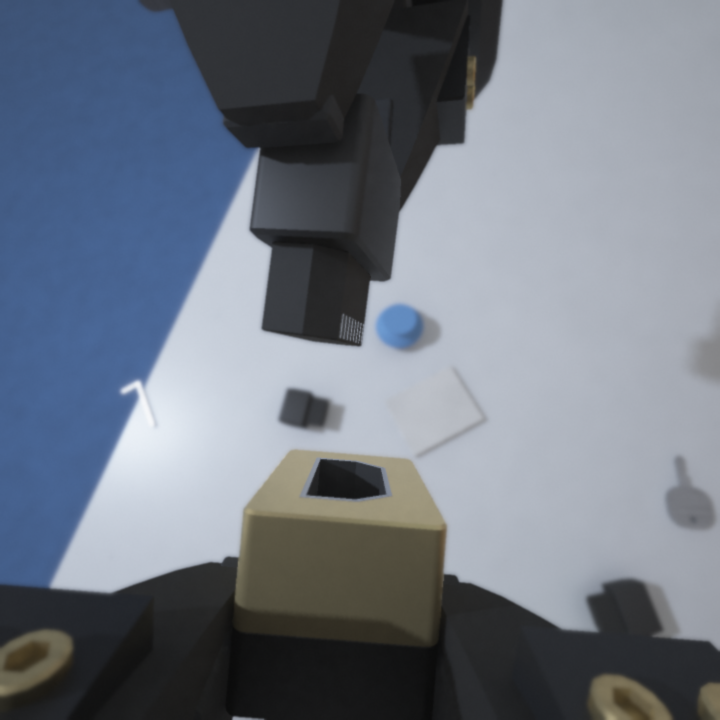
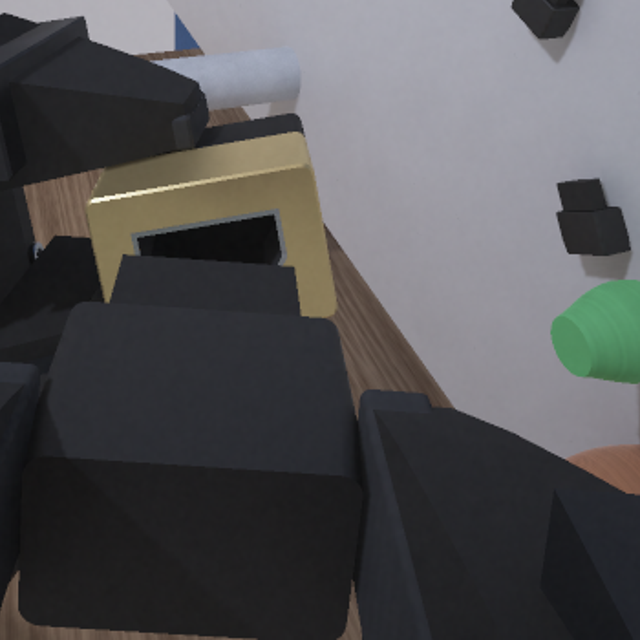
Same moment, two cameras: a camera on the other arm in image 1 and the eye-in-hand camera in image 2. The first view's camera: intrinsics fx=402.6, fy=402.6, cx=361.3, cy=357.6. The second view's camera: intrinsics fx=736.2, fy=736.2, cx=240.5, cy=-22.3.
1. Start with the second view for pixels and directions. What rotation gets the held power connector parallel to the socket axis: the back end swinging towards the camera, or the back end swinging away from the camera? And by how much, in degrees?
Towards, 2.4 degrees
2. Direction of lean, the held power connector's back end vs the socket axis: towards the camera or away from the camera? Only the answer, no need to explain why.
Away
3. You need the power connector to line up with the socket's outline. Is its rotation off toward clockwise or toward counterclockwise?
It's off toward clockwise.
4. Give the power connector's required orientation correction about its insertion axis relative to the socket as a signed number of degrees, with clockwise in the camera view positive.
-14.8°
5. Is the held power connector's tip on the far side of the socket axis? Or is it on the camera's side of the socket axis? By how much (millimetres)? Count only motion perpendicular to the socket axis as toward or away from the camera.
Camera's side, 7 mm
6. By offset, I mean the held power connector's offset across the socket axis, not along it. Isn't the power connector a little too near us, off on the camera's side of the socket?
Yes
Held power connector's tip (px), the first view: [320, 340]
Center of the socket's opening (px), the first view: [348, 477]
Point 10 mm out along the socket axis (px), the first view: [354, 414]
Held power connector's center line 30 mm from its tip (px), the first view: [343, 159]
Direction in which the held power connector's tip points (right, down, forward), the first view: [-0.13, 0.99, -0.01]
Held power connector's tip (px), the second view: [205, 299]
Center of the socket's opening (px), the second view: [212, 260]
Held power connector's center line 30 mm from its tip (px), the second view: [189, 529]
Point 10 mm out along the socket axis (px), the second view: [209, 298]
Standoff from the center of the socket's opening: 21 mm
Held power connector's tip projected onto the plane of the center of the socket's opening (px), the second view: [212, 217]
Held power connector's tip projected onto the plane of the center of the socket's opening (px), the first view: [308, 471]
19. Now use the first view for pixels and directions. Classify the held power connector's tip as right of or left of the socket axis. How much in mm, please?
Left, 7 mm
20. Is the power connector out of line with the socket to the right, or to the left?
left
